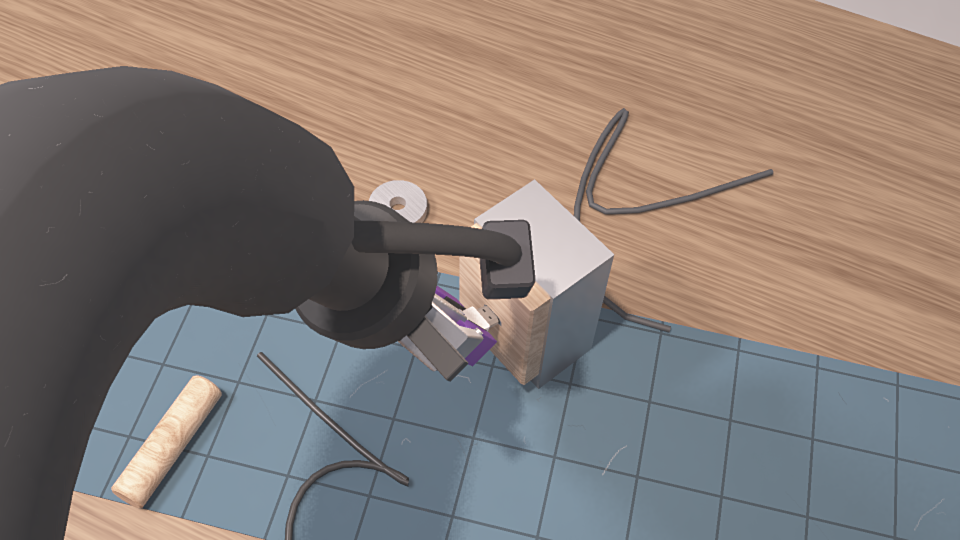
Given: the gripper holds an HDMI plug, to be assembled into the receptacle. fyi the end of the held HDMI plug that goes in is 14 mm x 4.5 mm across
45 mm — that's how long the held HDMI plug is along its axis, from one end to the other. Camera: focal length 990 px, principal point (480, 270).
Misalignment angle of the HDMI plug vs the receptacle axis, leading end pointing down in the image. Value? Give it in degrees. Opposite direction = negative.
8
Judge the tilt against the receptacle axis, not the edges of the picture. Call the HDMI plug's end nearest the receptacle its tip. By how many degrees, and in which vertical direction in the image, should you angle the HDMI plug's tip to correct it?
8° up
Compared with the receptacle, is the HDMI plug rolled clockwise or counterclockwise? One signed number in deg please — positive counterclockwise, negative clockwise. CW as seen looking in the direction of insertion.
0
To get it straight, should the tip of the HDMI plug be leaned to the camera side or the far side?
Lean it 12° to the camera side.
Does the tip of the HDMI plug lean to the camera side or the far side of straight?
It leans to the far side, by 12°.
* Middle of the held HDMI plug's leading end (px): (491, 313)
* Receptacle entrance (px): (492, 314)
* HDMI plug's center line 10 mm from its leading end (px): (479, 320)
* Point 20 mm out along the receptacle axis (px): (467, 332)
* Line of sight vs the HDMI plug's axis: 59 deg
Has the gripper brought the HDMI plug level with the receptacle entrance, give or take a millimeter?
Yes
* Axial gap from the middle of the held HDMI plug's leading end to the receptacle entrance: 0.8 mm
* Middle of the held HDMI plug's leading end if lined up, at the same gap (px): (491, 315)
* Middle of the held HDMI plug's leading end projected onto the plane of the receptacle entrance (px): (492, 313)
